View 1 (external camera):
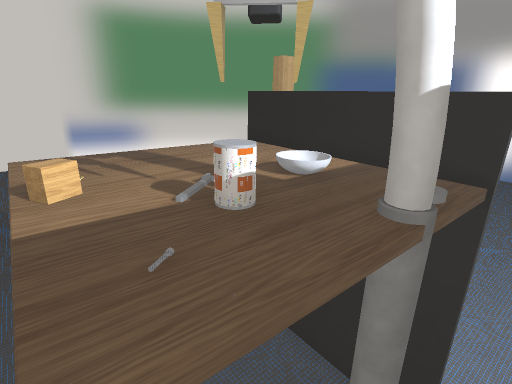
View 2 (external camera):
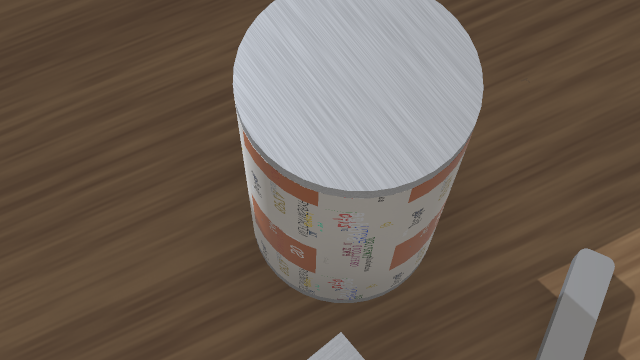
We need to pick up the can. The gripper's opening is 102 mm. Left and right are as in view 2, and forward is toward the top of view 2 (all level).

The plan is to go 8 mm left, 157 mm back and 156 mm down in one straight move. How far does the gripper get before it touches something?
All the way
